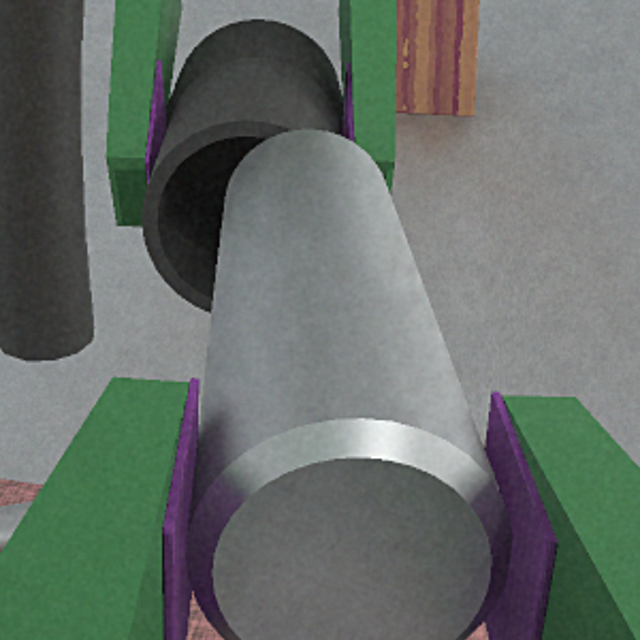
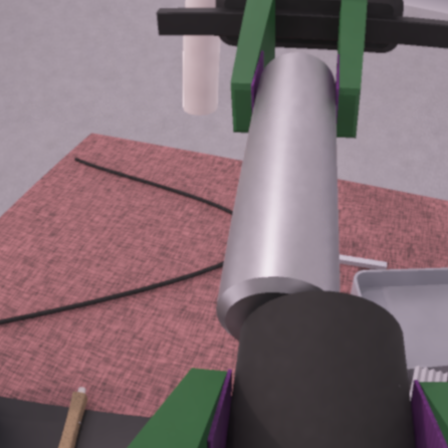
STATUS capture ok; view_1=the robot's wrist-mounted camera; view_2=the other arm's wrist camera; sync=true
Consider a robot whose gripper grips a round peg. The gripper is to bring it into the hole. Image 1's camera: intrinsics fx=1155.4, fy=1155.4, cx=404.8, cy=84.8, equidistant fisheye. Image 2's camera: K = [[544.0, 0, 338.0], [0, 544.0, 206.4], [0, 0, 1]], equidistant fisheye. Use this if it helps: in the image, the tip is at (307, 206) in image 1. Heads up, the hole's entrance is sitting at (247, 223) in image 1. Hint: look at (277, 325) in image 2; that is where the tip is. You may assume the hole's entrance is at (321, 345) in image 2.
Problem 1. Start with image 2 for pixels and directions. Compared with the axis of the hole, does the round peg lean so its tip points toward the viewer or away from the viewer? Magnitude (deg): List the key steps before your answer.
Tip at (277, 325)
50 mm back along its center line: (290, 164)
If it were straight, that would be at (291, 173)
The difference has a component of 8.2 px toward the viewer
At about 3.17 px/mm, that's 8.2 / 3.17 = 2.6 mm
Its rear end leans asin(2.6 / 50) = 3° that way, so its tip points away from the viewer
Answer: away, 3 deg
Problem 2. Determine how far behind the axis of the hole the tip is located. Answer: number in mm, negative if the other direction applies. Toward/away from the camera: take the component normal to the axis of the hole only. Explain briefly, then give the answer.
Image 2: tip at (277, 325), hole at (321, 345)
Image 1: tip at (307, 206), hole at (247, 223)
Let g be the gap along the axis, d the offset away from image 2's camera, and s the offset to the right in image 2
s ≈ -8.7 mm
In image 2 it looks 3.7 mm out along the axis: 0.8 g - 0.59 d - 0.03 s = 3.7
In image 1 it looks -3.3 mm out along the axis: 0.35 g + 0.93 d + 0.05 s = -3.3
Solving: g = 1.6 mm, d = -3.7 mm
Answer: -3.7
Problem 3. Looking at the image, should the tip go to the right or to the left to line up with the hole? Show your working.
Tip at (277, 325), hole at (321, 345)
Gap along the axis ≈ 1.5 mm
Pushed straight in, it lands at (277, 331)
Its miss has a component of 45.3 px to the left
Scale that way ≈ 5.23 px/mm
Offset = 45.3 / 5.23 = 8.7 mm
Answer: right
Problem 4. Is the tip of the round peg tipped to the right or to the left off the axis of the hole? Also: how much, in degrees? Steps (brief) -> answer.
Tip at (277, 325)
50 mm back along its center line: (290, 164)
If it were straight, that would be at (291, 173)
The difference has a component of 2.1 px to the left
At about 3.87 px/mm, that's 2.1 / 3.87 = 0.5 mm
Its rear end leans asin(0.5 / 50) = 1° that way, so its tip points to the right
Answer: right, 1 deg
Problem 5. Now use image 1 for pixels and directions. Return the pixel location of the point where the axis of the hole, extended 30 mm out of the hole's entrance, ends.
(241, 308)
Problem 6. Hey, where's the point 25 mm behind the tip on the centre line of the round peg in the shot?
(313, 263)
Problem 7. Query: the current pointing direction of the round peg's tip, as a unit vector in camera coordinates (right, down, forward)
[-0.11, -0.19, 0.98]
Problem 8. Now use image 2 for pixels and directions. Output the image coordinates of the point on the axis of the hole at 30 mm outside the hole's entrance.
(323, 241)
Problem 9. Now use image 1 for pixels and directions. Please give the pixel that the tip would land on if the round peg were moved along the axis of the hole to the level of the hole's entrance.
(306, 202)
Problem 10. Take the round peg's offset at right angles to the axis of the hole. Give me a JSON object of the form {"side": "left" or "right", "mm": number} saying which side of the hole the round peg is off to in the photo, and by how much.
{"side": "right", "mm": 8.7}
